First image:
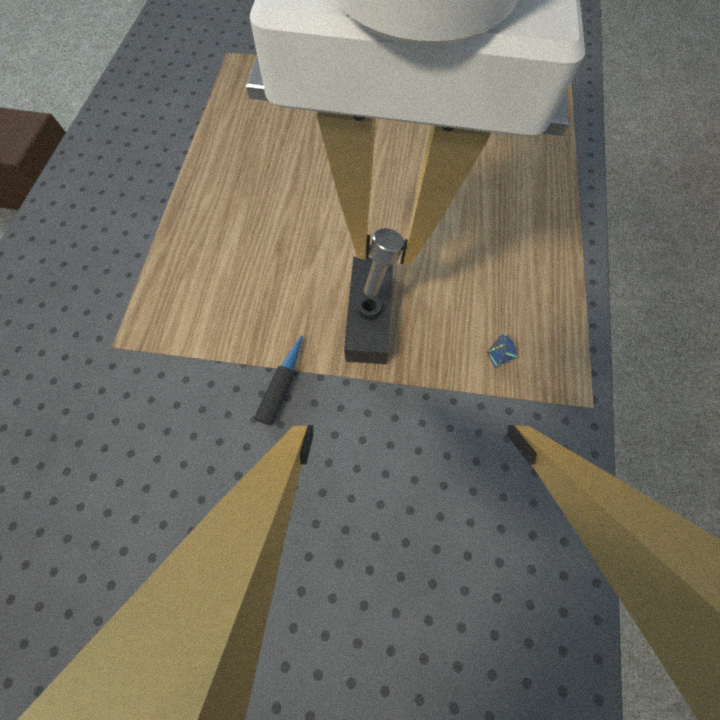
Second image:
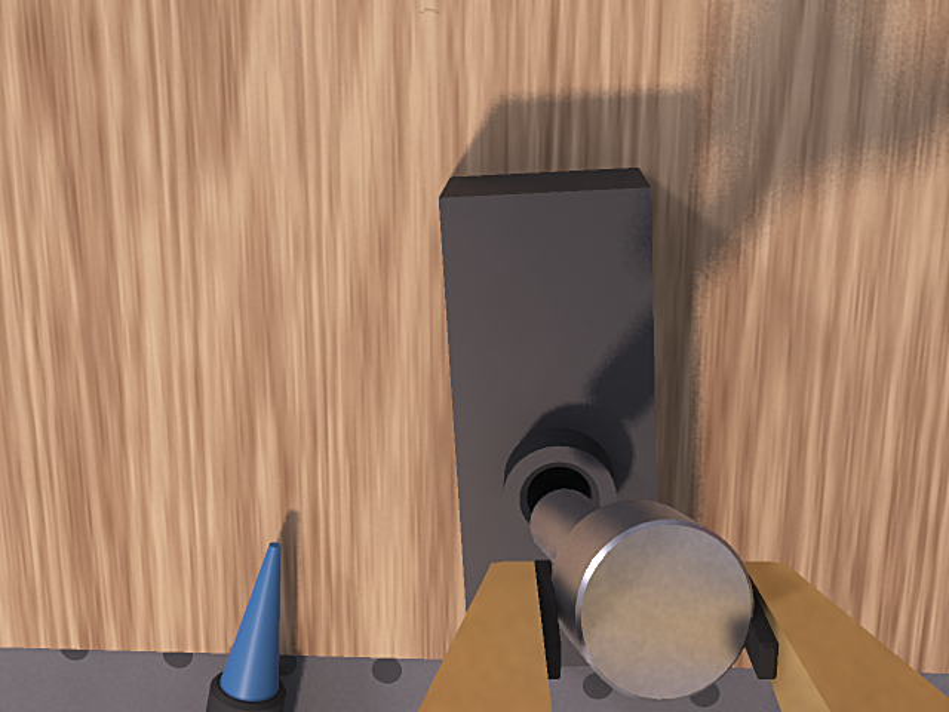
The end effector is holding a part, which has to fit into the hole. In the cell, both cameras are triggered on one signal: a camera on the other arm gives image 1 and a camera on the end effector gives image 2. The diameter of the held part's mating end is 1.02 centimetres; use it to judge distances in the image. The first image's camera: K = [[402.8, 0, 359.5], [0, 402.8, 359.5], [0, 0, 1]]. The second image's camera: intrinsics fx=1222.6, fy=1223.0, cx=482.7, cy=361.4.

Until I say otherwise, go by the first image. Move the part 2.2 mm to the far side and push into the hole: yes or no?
No. That move goes the wrong way. Tilt the part's tail end 13° left and 11° to the near side, pivoting on its leading end. Move the part 2.2 mm to the near side. Then guide it straight in.
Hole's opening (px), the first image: [369, 304]
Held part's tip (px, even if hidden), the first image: [370, 292]
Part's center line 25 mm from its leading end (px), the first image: [379, 268]
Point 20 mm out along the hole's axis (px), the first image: [369, 290]
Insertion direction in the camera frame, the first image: [0.02, 0.36, 0.93]
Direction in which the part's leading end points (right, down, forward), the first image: [-0.21, 0.51, 0.83]
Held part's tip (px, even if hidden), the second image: [562, 521]
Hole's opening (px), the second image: [559, 499]
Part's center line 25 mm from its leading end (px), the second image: [605, 559]
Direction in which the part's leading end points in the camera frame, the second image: [-0.16, -0.06, 0.99]
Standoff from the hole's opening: 13.7 mm
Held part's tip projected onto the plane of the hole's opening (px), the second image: [560, 487]
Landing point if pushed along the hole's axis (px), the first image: [370, 301]
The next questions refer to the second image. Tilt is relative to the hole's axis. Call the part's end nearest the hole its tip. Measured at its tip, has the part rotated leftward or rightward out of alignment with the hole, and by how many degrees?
Leftward, 12°
